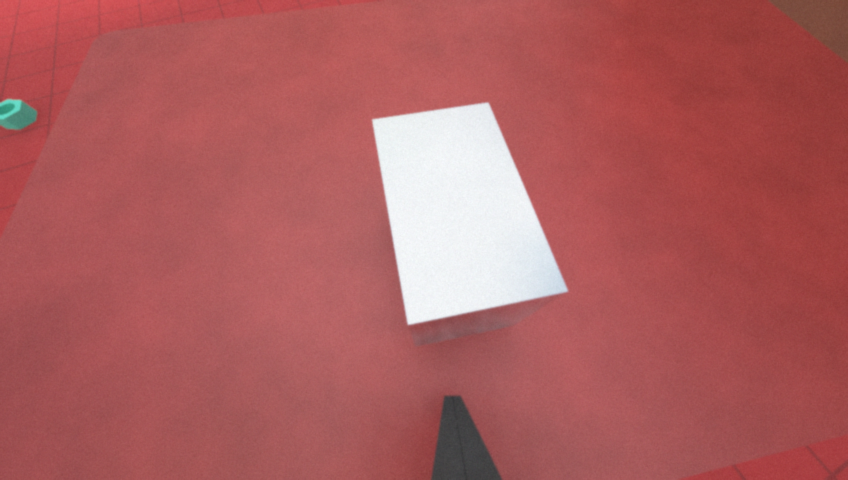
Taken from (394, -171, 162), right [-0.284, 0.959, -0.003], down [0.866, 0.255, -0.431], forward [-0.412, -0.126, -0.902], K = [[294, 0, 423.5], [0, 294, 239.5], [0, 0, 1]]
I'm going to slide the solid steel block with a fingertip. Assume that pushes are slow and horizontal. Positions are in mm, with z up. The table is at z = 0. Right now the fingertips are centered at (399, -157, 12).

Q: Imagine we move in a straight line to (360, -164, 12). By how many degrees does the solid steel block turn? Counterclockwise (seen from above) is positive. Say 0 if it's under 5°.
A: 0

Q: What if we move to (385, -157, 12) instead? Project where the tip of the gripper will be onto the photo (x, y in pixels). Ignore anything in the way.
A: (459, 369)

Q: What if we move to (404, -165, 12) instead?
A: (431, 408)
